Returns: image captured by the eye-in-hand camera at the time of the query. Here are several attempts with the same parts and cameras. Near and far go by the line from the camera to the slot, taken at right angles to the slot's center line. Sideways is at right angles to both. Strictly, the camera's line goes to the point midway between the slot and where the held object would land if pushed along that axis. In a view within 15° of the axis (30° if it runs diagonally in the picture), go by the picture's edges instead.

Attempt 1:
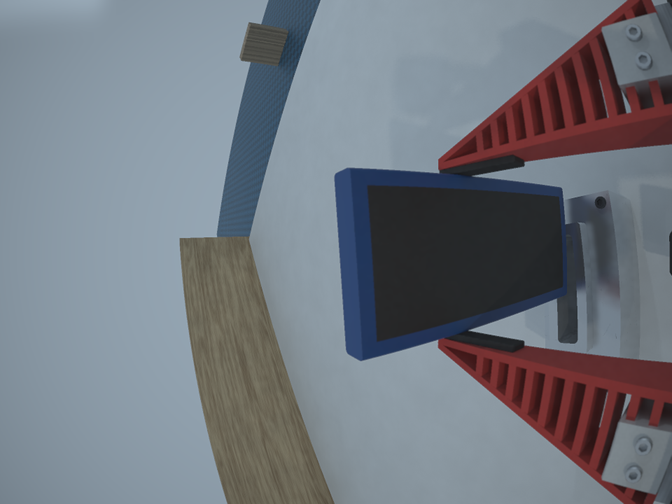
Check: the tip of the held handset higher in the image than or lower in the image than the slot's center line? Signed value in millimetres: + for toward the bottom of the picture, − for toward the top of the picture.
-25.2

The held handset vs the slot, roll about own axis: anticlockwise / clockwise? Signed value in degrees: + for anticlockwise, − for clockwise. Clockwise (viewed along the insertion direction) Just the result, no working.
-6

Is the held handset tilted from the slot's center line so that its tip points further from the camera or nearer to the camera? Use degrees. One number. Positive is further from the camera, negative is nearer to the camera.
-4
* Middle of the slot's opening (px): [566, 290]
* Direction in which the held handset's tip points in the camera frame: [0.90, -0.08, 0.43]

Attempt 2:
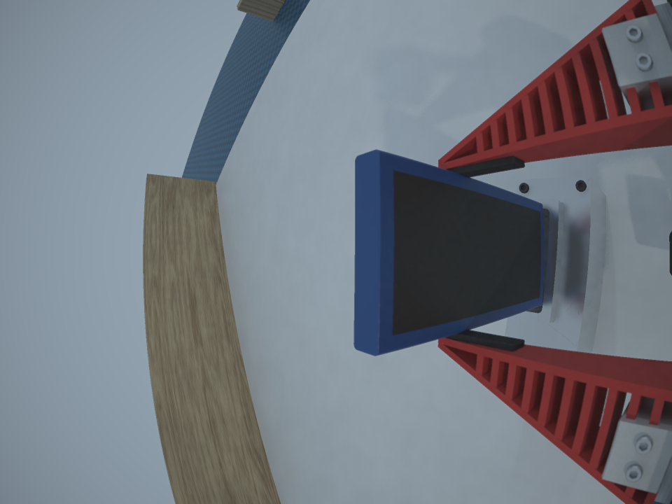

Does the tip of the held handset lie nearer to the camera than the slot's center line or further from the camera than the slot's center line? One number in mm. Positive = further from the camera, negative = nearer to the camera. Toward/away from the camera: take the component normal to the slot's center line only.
0.0

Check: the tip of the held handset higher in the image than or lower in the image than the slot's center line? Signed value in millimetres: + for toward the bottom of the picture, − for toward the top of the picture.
-3.1

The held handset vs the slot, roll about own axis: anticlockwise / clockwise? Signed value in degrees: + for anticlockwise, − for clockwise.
3

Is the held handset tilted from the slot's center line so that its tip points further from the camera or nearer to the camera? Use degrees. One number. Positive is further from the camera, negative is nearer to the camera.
0
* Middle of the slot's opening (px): [537, 260]
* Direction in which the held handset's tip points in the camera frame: [0.81, 0.01, 0.59]

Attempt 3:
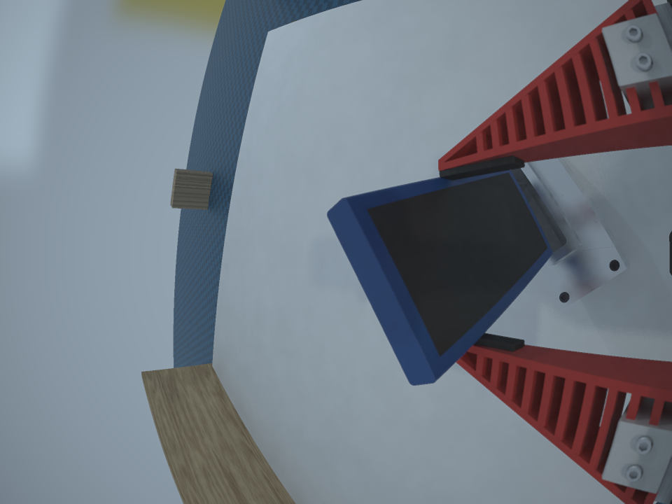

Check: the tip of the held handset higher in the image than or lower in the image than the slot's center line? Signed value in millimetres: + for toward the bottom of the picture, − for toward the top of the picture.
4.7

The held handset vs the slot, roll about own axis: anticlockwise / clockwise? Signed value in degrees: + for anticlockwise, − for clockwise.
-9

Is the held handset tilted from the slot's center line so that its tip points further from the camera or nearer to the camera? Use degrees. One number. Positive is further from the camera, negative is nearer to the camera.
7
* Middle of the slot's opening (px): [535, 207]
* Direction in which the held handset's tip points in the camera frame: [0.74, -0.27, 0.62]

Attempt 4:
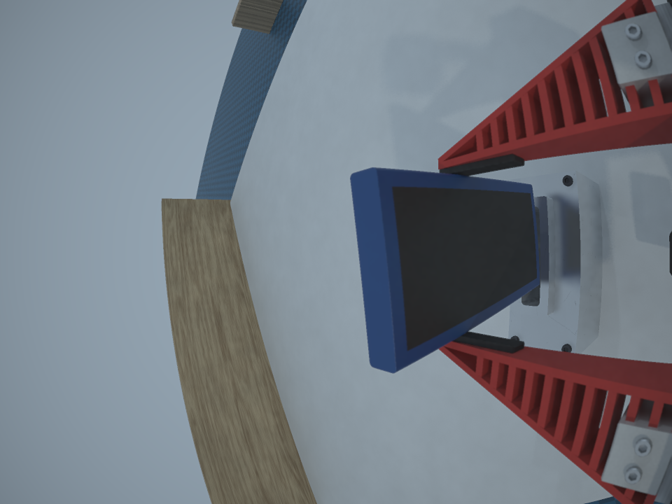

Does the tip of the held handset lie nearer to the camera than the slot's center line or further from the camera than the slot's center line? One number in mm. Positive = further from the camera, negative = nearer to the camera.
-3.9

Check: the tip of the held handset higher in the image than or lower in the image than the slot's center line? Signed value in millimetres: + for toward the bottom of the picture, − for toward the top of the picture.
-11.7

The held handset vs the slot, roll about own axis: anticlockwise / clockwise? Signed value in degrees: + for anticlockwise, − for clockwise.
1

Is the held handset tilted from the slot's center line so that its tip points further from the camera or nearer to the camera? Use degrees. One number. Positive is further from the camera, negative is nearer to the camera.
6
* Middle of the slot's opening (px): [531, 256]
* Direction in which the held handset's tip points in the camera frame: [0.78, -0.12, 0.62]

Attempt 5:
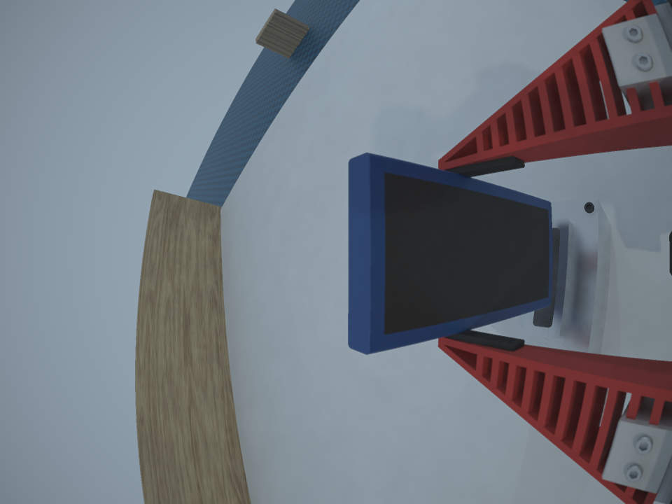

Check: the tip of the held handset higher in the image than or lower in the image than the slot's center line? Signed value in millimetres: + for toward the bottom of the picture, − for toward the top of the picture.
-10.2

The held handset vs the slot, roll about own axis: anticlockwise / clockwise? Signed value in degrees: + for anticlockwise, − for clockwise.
0
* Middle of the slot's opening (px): [547, 276]
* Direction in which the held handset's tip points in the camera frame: [0.85, 0.00, 0.53]

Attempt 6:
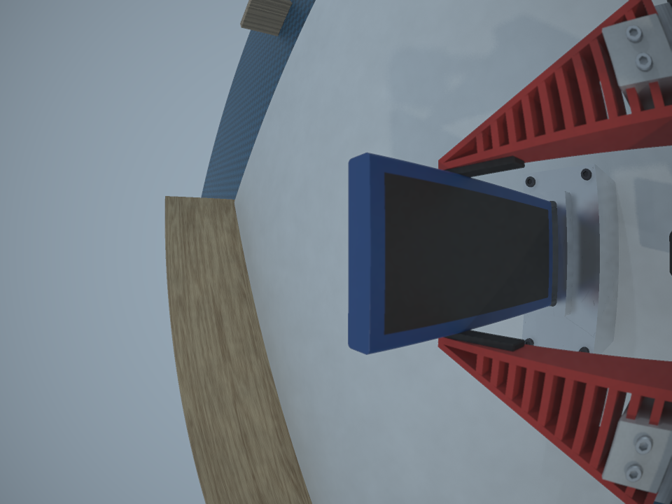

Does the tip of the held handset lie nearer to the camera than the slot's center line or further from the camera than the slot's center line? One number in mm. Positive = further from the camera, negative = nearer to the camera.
0.0

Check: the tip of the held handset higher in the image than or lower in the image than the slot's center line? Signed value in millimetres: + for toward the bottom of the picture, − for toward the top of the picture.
0.0

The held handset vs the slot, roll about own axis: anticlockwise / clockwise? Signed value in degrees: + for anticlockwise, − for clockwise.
0

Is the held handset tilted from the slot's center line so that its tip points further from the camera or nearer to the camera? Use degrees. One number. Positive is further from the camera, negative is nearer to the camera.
0
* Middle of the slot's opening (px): [548, 253]
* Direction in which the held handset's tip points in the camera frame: [0.85, 0.00, 0.53]
